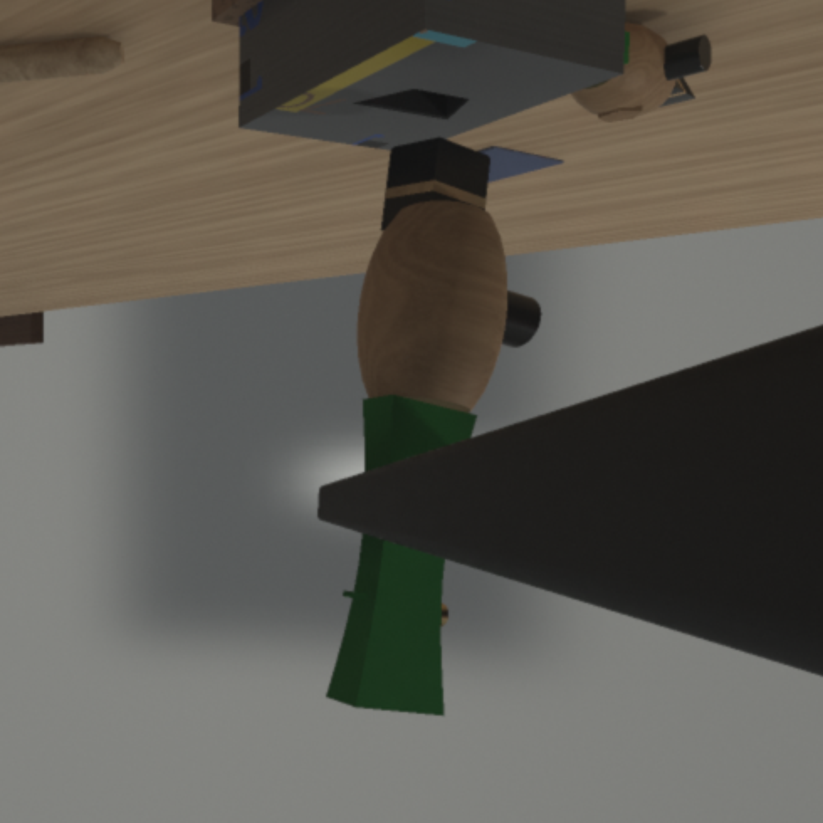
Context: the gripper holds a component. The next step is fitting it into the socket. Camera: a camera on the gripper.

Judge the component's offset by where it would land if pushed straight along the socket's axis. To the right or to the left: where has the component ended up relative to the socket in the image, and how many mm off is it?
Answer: To the right, 4.4 mm
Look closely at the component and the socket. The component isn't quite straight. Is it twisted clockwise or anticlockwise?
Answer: anticlockwise
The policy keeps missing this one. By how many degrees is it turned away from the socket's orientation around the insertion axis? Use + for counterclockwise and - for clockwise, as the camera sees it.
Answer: 3.5°
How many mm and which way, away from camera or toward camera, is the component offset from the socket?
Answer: 2.2 mm toward the camera.
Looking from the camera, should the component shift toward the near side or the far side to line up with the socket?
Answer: Far side
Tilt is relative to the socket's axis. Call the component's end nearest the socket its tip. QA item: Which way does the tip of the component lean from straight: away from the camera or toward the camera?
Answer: The tip leans 11.5° away from the camera.
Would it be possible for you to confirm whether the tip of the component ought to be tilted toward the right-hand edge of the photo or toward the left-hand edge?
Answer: It ought to be tilted toward the left-hand edge.
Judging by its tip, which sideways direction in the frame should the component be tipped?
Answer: Left
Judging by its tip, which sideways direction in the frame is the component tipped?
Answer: Right
